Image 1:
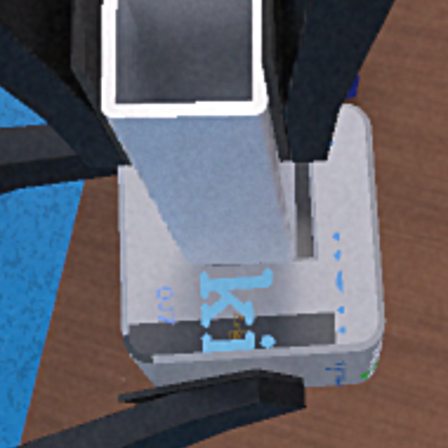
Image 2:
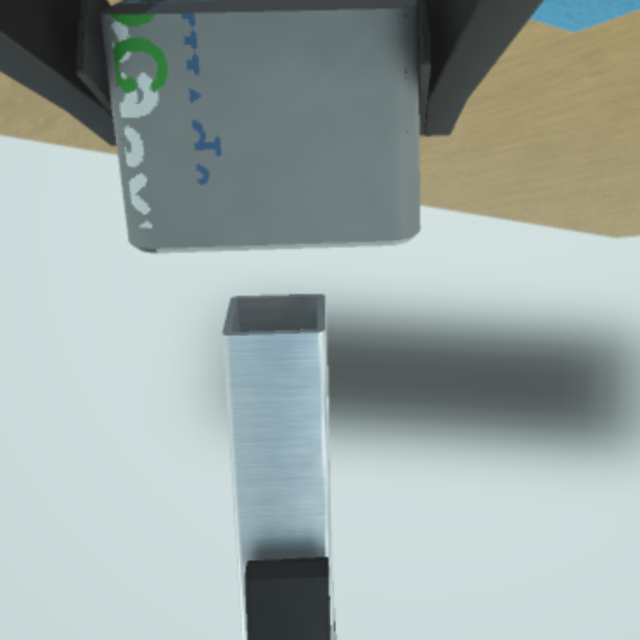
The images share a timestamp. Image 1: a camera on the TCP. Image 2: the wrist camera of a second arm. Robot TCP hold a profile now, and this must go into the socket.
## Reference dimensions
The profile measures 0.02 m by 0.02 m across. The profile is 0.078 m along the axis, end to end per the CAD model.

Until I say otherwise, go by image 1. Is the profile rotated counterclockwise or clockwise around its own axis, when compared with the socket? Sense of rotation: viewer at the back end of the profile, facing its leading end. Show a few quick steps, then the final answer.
Across its leading end, its midline runs from (183, 211) to (295, 208)
Matched to the socket, that would run from (183, 213) to (295, 206)
So it's rolled about 2° clockwise
Answer: Clockwise
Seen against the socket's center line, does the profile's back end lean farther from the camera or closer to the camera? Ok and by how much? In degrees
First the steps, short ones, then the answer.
If it were straight, the profile would be seen about 17° from end-on
It's seen about 16° from end-on
Its back end leans 17 - 16 = 1° closer to the camera, so its leading end points farther from the camera
Answer: 1° closer
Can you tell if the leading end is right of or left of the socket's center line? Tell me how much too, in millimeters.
3.7 mm left
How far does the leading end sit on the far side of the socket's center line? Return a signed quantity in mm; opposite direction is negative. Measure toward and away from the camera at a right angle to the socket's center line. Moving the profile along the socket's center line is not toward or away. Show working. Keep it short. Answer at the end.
Image 1: leading end at (239, 209), socket at (259, 209)
Image 2: leading end at (276, 313), socket at (304, 201)
Let g be the gap along the axis, d the offset away from image 1's camera, and s the offset to the right in image 1
s ≈ -3.7 mm
In image 1 it looks 0.6 mm out along the axis: 0.29 g + 0.96 d + 0.02 s = 0.6
In image 2 it looks 22.6 mm out along the axis: 0.95 g + 0.07 d - 0.3 s = 22.6
Solving: g = 23.1 mm, d = -6.3 mm
Answer: -6.3
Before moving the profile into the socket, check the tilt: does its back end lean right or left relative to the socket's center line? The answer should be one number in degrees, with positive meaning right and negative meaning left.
-1
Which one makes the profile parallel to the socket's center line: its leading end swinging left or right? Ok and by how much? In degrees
1° left
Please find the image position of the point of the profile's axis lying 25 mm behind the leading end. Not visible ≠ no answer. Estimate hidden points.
(226, 168)
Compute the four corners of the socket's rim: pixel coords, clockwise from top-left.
(206, 163), (308, 158), (314, 256), (210, 262)
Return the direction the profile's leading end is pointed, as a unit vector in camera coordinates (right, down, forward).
[-0.01, 0.21, 0.98]
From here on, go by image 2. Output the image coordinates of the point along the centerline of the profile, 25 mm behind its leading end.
(281, 422)
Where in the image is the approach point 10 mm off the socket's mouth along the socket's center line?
(307, 248)
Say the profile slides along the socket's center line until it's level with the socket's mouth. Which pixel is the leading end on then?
(268, 206)
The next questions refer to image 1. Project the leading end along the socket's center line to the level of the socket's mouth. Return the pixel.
(247, 243)
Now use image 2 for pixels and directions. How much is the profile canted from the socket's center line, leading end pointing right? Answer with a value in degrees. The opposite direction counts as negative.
1
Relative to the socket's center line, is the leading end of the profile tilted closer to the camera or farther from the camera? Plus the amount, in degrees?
1° farther
